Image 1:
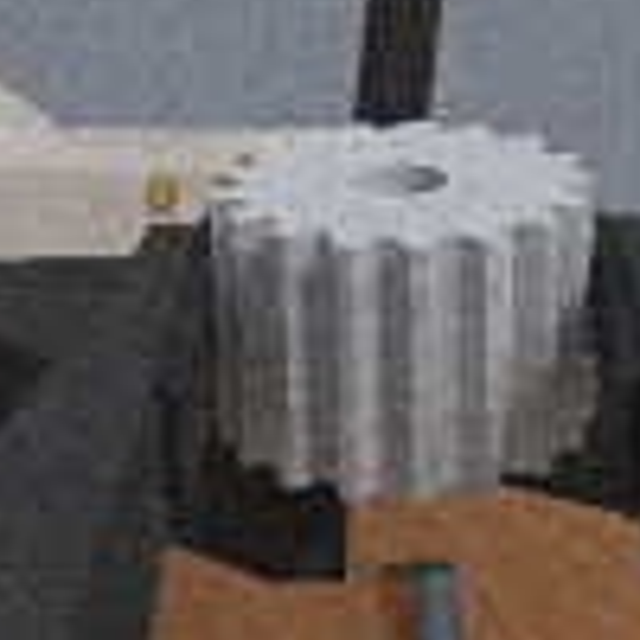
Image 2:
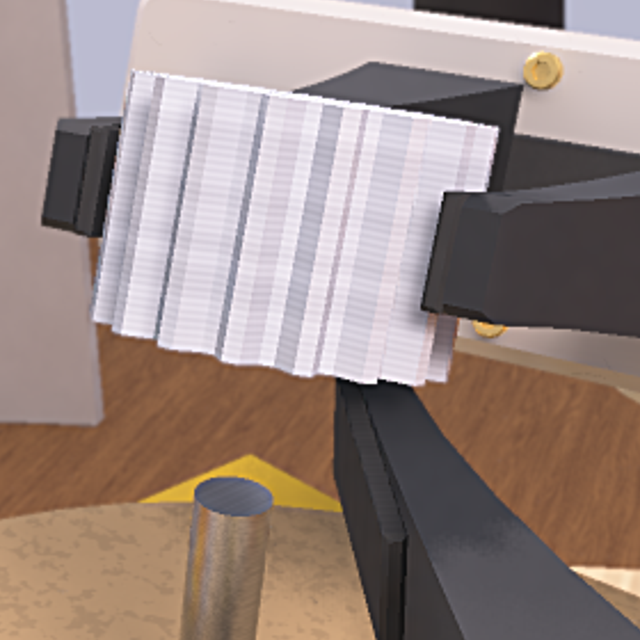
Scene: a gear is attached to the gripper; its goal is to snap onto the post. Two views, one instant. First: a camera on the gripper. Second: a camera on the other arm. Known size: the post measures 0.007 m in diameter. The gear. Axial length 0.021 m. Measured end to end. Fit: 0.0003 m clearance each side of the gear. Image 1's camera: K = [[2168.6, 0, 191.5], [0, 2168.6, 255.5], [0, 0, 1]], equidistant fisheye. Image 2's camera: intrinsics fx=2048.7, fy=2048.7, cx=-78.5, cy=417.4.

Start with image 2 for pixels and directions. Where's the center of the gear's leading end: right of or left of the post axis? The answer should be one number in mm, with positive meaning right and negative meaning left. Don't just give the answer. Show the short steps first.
Leading end at [266, 343], post at [233, 496]
Gap along the axis ≈ 13.7 mm
Pushed straight on, it lands at [250, 479]
Its miss has a component of 14.6 px right
Scale that way ≈ 11.35 px/mm
Offset = 14.6 / 11.35 = 1.3 mm
Answer: 1.3
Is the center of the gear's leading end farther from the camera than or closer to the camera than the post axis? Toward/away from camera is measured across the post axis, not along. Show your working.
Image 2: leading end at [266, 343], post at [233, 496]
Image 1: leading end at [405, 417], post at [415, 568]
Let g be the gap along the axis, d the offset away from image 2's camera, and s the offset to the right in image 2
s ≈ 1.3 mm
In image 2 it looks 13.5 mm out along the axis: 0.87 g + 0.5 d = 13.5
In image 1 it looks 12.7 mm out along the axis: 0.98 g - 0.18 d - 0.08 s = 12.7
Solving: g = 13.7 mm, d = 3.2 mm
Answer: Farther
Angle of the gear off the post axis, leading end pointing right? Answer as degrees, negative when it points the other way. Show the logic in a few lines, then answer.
Leading end at [266, 343]
20 mm back along its center line: [309, 112]
If it were straight, that would be at [292, 124]
The difference has a component of 16.2 px right
At about 12.17 px/mm, that's 16.2 / 12.17 = 1.3 mm
Its rear end leans asin(1.3 / 20) = 4° that way, so its leading end points left
Answer: -4
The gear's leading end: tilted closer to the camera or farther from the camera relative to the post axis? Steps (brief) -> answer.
If it were straight, the gear would be seen about 64° from end-on
It's seen about 82° from end-on
Its rear end leans 82 - 64 = 18° farther from the camera, so its leading end points closer to the camera
Answer: Closer
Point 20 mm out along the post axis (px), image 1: [396, 339]
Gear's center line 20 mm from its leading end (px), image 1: [402, 193]
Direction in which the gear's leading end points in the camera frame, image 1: [0.05, 0.93, 0.36]
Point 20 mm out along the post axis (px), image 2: [257, 291]
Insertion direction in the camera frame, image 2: [-0.03, 0.88, 0.48]
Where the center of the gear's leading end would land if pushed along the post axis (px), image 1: [418, 576]
